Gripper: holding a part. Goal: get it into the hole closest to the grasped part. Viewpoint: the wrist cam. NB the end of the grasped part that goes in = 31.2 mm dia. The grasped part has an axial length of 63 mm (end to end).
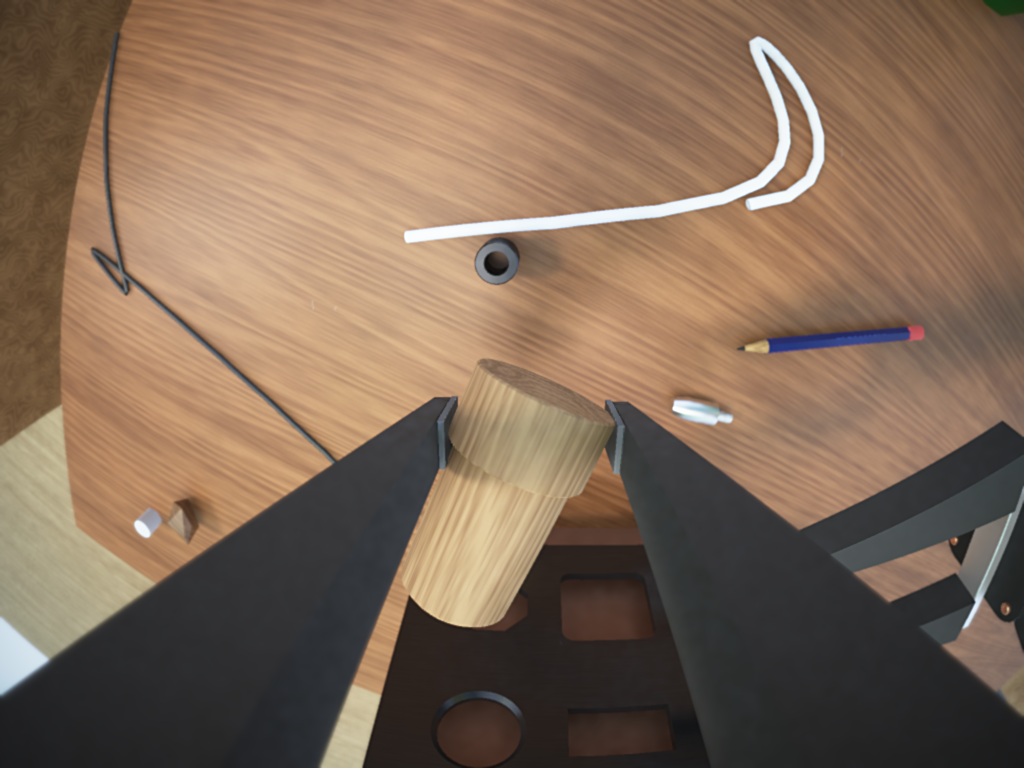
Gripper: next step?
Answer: Tilt the part's back end 25° left and 9° towards the camera, pivoting on its leading end. Move the part 3 mm right and 8 mm towards the camera. Then slide it straight in.
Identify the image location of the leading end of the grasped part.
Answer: (452, 592)
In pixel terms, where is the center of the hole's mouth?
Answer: (478, 729)
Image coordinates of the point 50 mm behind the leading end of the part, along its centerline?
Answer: (526, 436)
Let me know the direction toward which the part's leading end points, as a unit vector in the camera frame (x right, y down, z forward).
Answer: [-0.40, 0.90, 0.17]
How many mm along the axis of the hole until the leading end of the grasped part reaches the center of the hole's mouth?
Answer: 72 mm
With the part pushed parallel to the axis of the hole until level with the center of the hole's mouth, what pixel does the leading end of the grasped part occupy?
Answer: (467, 712)
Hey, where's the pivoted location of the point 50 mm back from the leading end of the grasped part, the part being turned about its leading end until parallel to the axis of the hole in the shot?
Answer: (438, 437)
